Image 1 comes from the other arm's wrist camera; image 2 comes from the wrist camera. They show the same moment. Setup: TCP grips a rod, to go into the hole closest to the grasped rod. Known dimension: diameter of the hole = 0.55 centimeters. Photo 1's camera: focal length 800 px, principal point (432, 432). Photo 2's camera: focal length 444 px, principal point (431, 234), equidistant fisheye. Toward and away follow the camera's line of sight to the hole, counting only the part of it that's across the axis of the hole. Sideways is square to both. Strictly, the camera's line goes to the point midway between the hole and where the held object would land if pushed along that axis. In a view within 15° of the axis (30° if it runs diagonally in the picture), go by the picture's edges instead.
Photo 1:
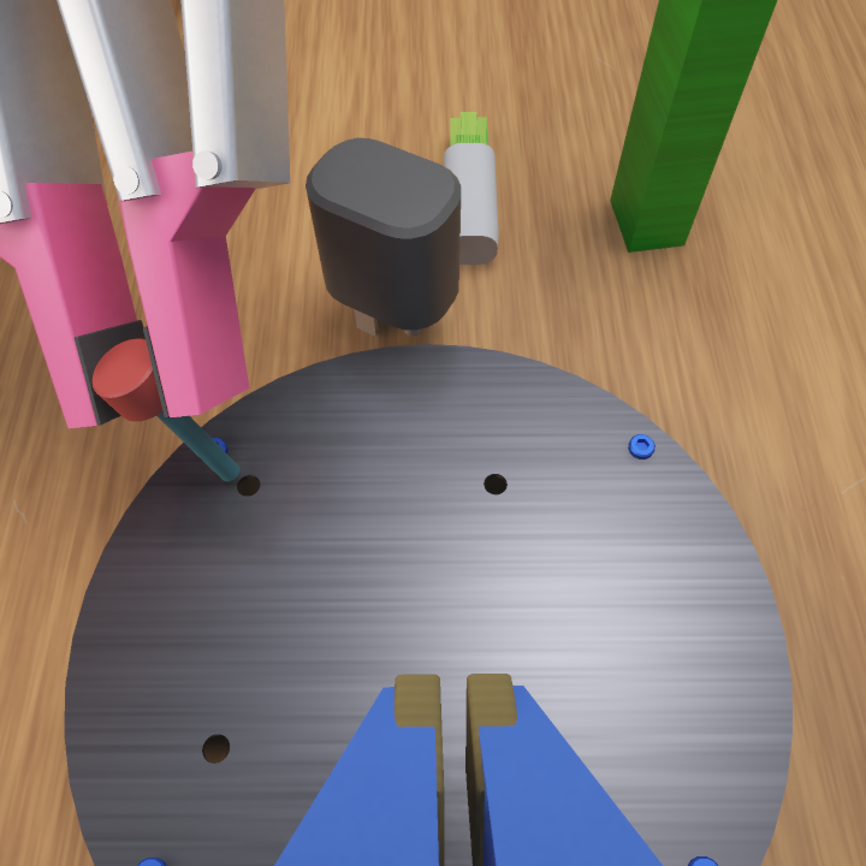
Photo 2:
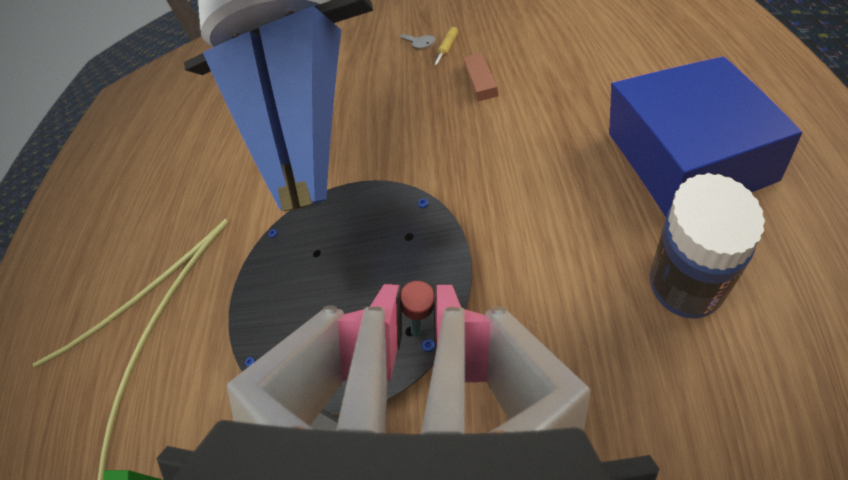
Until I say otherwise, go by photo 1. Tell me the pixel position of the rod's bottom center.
(230, 472)
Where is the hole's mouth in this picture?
(248, 485)
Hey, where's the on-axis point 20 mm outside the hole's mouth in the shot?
(228, 444)
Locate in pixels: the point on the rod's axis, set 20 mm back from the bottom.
(184, 426)
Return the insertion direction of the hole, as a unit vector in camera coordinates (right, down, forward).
[0.01, 0.49, 0.87]
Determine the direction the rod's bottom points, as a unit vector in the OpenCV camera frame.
[0.29, 0.53, 0.80]
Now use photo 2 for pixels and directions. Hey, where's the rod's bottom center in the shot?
(416, 331)
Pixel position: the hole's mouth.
(410, 331)
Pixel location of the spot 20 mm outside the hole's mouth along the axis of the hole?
(397, 314)
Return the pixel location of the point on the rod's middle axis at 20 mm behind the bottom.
(416, 316)
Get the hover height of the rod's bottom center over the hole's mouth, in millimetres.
2.8
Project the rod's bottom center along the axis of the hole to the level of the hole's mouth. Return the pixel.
(417, 334)
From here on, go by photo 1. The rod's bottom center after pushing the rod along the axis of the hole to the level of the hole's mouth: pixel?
(233, 478)
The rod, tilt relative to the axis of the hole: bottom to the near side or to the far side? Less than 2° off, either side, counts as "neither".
near side
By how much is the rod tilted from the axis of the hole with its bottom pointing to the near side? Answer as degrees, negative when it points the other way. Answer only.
12
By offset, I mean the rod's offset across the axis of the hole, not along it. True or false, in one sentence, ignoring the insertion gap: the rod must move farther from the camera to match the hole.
False, it must not move farther from the camera.
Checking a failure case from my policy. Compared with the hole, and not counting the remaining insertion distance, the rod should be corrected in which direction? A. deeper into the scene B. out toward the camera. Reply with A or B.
B
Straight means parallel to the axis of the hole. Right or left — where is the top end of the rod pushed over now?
It is pushed over to the left.
